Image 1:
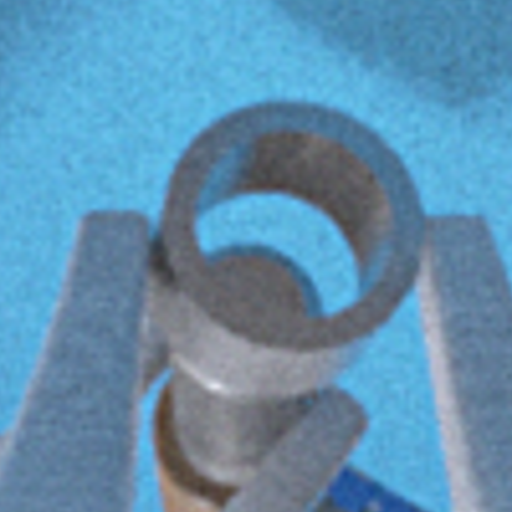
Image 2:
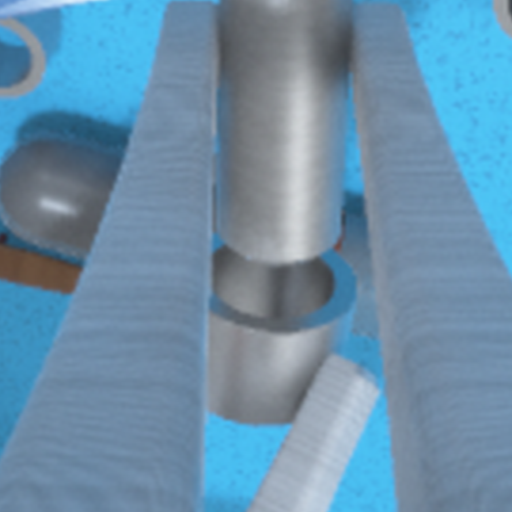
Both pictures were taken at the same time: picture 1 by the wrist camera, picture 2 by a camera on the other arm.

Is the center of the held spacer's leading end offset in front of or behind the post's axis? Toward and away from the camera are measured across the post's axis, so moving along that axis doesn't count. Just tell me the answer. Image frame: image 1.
Behind
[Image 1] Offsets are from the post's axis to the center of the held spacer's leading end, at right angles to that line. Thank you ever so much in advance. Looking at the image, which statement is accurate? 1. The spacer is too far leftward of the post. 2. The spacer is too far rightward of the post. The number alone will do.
2
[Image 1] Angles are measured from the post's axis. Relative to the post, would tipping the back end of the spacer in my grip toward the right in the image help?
No
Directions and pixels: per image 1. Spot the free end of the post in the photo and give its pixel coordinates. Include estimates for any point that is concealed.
[245, 312]
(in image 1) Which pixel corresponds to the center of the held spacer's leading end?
[267, 279]
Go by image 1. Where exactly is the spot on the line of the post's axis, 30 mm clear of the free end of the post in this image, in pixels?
[250, 212]
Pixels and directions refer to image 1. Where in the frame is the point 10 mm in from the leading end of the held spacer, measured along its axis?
[283, 247]
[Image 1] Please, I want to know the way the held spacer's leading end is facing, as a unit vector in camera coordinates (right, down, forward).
[-0.17, 0.34, 0.92]
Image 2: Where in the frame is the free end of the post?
[278, 240]
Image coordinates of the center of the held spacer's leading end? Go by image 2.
[270, 276]
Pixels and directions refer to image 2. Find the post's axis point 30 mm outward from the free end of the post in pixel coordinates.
[273, 413]
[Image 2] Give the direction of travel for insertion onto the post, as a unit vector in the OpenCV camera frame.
[0.03, -0.92, -0.40]
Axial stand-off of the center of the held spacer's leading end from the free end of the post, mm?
7.3 mm
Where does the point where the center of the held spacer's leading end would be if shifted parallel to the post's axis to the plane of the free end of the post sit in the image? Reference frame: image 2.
[271, 231]
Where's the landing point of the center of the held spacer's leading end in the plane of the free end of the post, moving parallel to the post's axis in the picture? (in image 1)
[265, 301]
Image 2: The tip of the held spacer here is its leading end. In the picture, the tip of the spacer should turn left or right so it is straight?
left
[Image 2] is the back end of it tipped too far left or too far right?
left
